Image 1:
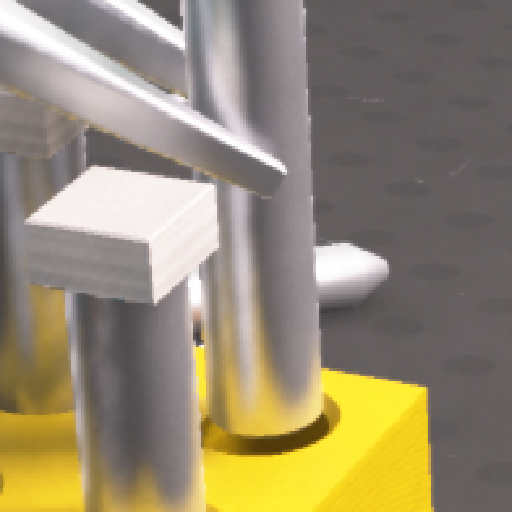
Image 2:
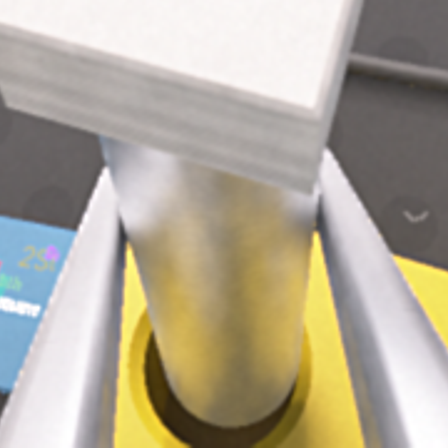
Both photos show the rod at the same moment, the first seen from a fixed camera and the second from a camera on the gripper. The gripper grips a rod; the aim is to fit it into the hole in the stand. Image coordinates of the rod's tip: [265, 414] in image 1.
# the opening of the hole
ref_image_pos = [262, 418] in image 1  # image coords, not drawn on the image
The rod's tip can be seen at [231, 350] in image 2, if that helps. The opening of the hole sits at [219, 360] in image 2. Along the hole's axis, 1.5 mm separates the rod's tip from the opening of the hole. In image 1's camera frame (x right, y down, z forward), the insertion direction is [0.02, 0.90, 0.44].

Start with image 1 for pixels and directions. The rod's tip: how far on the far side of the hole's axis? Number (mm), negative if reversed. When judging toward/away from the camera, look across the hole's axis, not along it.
-1.8

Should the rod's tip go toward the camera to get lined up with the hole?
no
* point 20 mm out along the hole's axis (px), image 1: [255, 308]
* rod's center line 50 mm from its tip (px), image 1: [249, 132]
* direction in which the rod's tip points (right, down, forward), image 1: [0.01, 0.90, 0.44]
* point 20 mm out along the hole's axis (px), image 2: [215, 316]
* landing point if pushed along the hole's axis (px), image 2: [231, 353]
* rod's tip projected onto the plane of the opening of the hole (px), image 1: [266, 423]
